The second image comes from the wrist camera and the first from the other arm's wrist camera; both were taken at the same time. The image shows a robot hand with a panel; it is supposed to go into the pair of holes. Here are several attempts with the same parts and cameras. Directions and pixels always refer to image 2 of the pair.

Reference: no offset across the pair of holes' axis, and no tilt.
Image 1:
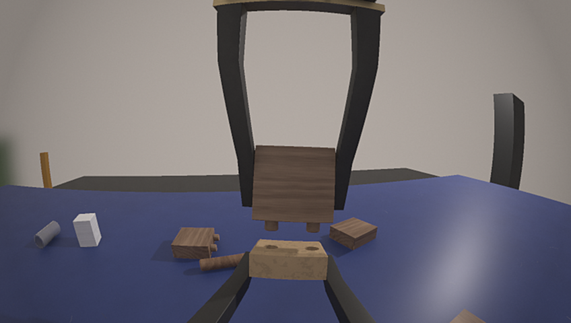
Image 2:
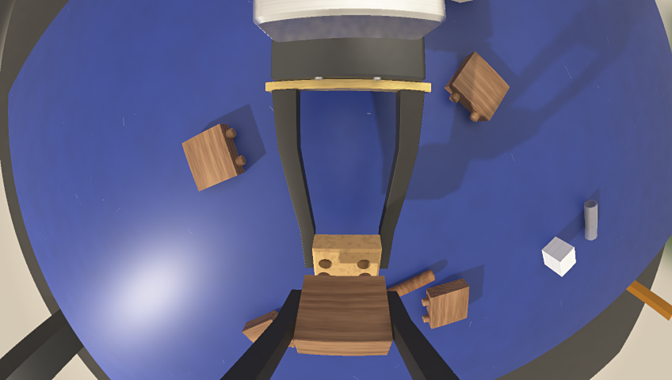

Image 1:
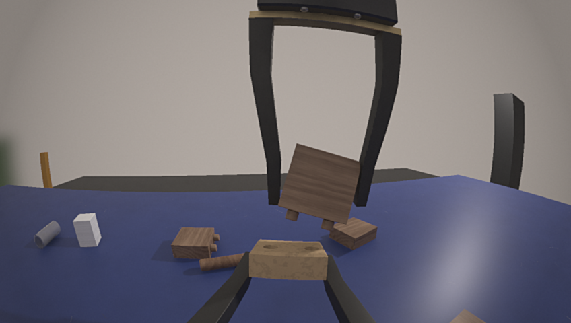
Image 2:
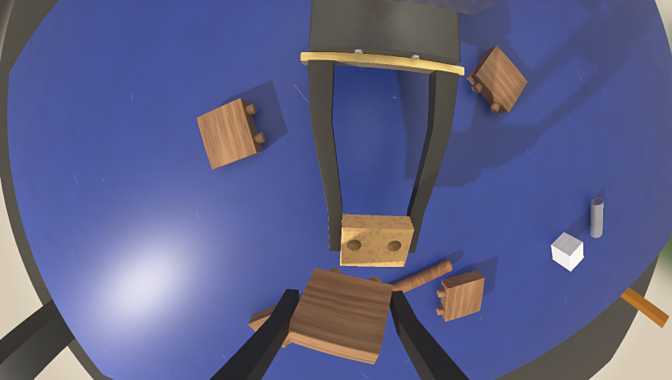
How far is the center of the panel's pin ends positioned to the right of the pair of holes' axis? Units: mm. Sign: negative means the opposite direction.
-13.5
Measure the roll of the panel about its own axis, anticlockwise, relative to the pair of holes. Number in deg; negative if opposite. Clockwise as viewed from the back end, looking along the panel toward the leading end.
-0.1
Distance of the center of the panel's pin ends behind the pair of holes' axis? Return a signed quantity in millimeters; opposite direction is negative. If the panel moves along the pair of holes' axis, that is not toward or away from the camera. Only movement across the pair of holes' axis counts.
13.2
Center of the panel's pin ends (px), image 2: (355, 276)

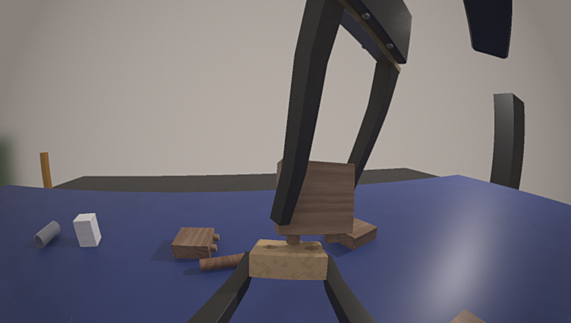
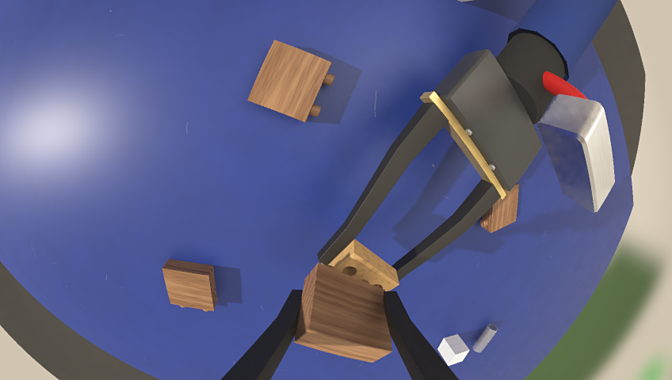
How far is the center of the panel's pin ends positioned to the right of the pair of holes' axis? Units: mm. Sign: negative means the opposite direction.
-11.1
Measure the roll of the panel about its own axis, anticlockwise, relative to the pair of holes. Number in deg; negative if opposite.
12.6
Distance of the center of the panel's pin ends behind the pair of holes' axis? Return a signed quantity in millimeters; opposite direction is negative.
-8.1
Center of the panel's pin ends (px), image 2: (345, 276)

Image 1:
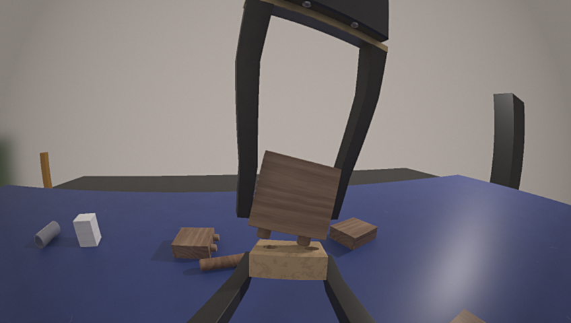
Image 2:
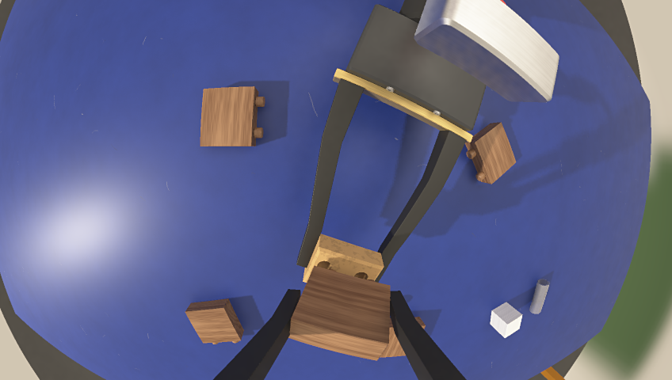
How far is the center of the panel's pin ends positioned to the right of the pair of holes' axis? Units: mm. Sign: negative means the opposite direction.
4.7
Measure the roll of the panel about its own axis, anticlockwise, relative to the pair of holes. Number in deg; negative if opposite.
10.5
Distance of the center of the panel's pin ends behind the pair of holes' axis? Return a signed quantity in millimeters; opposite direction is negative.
2.3
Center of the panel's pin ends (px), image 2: (350, 278)

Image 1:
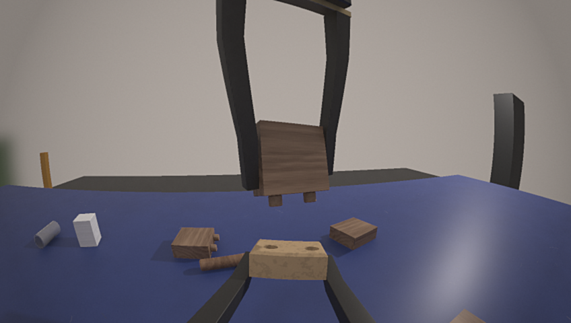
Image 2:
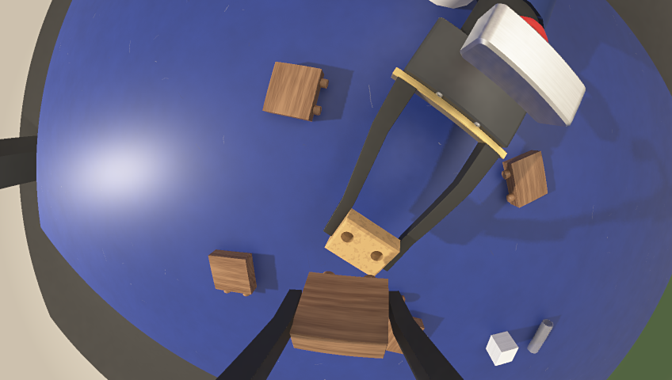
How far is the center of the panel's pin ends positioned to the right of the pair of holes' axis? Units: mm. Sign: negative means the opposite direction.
-2.6
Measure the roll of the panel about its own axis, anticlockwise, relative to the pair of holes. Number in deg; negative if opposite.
30.6
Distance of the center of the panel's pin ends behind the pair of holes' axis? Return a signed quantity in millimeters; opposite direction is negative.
5.5
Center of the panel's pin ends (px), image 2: (349, 276)

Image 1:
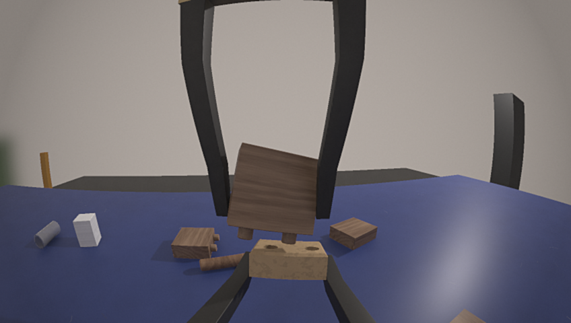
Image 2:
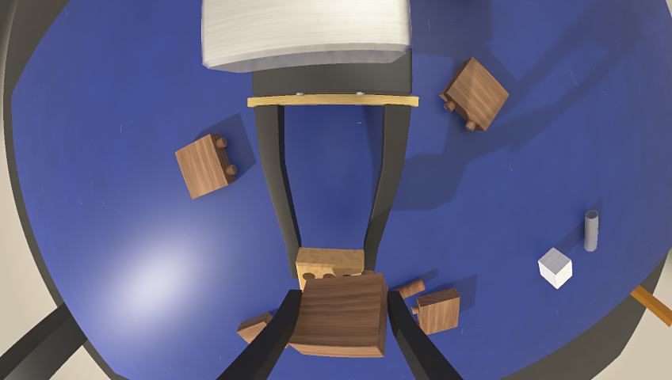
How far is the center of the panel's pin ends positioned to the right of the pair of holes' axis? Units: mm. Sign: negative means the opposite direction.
13.3
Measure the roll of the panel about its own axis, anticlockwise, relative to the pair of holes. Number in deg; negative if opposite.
19.3
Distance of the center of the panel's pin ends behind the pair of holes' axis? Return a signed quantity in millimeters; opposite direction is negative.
-12.5
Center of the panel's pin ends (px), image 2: (348, 275)
